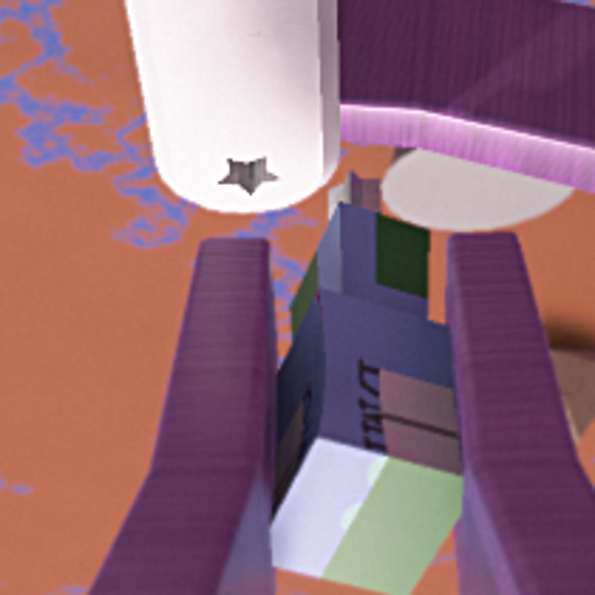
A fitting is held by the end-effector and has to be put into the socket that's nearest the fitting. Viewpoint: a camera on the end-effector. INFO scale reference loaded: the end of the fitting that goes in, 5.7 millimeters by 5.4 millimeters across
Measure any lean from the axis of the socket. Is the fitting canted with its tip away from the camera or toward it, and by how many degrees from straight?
Tip away from the camera, 17°
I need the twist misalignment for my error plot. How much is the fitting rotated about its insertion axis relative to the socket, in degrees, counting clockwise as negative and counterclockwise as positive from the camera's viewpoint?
-22°
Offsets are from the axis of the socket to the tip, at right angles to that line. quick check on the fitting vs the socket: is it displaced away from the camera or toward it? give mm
away from the camera, 2.2 mm
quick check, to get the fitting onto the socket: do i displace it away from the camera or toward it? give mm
toward the camera, 2.2 mm
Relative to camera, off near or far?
Far
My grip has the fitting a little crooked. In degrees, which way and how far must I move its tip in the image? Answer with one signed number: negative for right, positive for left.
3°
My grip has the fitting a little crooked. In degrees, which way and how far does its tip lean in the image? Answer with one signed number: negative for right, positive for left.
-3°
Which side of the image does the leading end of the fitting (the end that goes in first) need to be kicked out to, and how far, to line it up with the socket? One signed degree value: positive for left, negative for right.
3°
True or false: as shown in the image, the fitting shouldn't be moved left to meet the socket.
False
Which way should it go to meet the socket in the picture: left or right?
Left
